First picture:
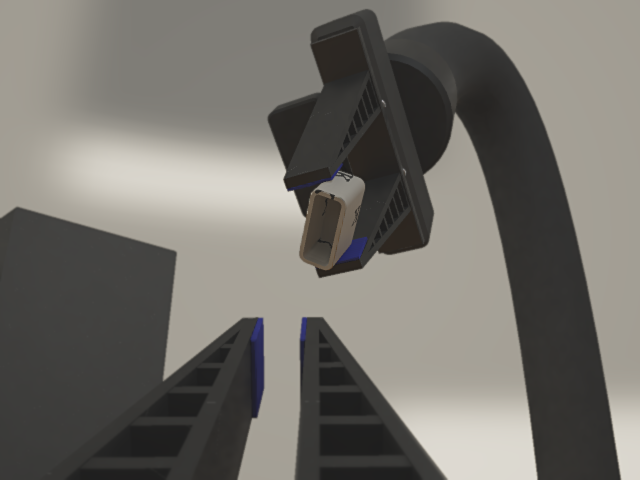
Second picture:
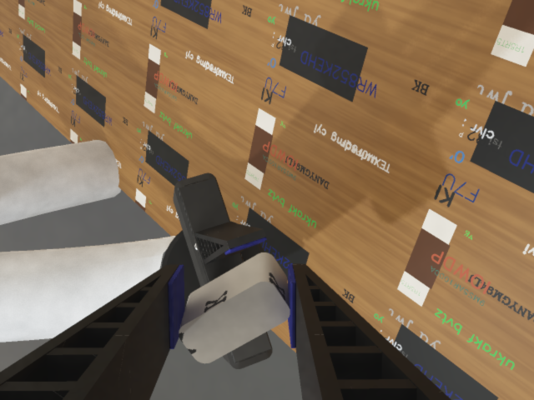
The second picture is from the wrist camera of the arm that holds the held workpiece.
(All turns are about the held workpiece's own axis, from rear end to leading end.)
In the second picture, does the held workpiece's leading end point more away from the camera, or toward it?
away
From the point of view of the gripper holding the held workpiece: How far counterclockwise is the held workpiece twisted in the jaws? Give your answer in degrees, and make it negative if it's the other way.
+32
